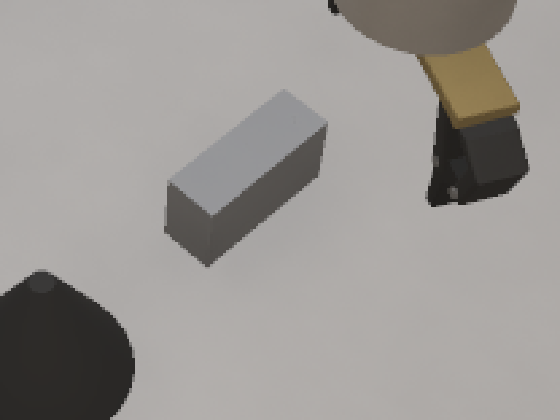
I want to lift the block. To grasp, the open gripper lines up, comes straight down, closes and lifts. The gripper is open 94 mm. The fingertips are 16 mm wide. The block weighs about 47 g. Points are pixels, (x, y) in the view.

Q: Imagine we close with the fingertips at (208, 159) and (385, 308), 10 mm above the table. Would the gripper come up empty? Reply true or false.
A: false
